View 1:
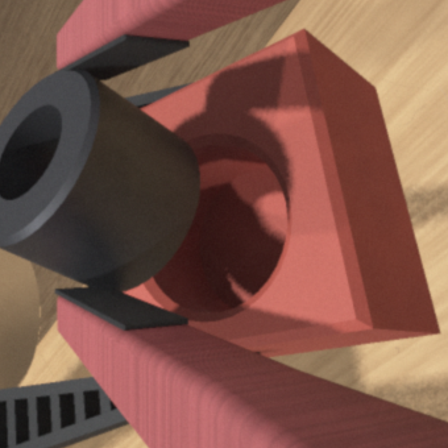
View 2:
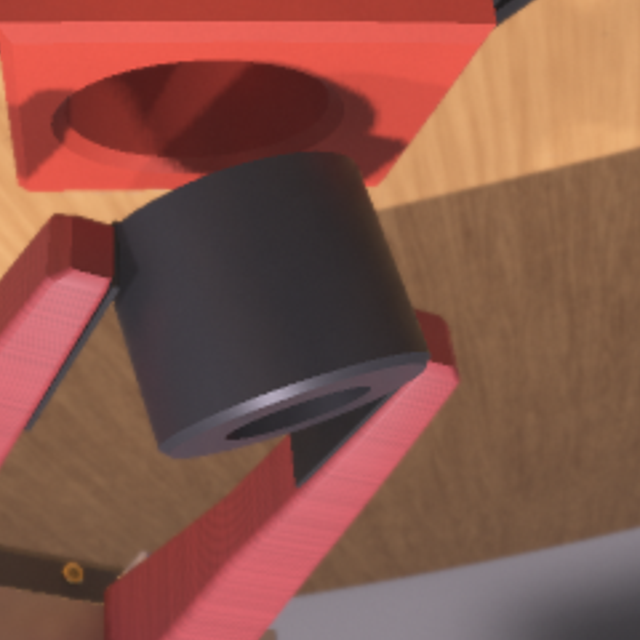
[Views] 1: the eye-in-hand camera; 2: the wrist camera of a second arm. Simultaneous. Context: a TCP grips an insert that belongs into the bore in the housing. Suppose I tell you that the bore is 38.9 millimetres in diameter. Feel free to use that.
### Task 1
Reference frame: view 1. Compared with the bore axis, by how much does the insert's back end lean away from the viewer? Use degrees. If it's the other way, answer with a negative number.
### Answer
9.4

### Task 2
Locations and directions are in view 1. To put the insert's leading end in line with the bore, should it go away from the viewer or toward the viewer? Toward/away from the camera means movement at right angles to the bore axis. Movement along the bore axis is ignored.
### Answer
Toward

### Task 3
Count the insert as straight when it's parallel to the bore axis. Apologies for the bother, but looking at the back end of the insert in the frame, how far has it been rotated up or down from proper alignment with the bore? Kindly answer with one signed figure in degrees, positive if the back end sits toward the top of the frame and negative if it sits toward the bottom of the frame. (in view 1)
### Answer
+11.8°

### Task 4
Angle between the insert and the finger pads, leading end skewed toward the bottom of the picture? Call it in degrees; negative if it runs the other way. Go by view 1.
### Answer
24.3
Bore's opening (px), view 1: (203, 225)
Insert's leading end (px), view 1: (131, 210)
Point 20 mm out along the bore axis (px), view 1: (147, 211)
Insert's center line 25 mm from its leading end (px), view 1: (41, 159)
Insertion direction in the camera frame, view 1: [0.68, 0.18, 0.71]
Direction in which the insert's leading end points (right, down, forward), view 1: [0.72, 0.40, 0.57]
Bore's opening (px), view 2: (198, 123)
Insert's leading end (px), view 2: (229, 216)
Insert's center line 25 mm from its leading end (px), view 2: (289, 389)
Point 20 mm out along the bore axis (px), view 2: (205, 255)
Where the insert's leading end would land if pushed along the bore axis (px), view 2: (222, 104)
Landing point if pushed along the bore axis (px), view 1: (177, 221)
